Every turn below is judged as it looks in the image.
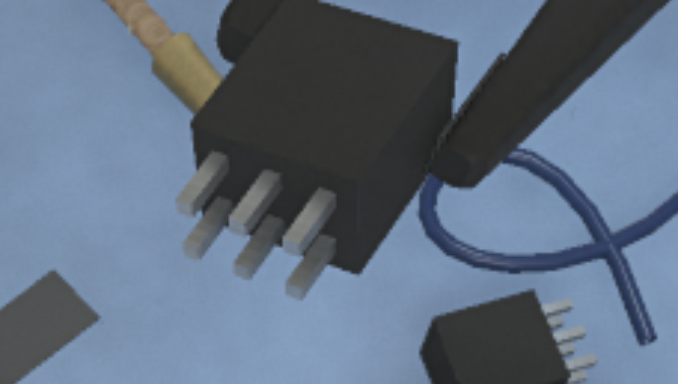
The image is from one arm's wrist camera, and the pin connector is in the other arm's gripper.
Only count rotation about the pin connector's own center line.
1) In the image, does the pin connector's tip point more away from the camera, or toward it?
toward
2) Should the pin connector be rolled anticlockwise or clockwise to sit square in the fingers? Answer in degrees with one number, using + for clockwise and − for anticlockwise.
+14
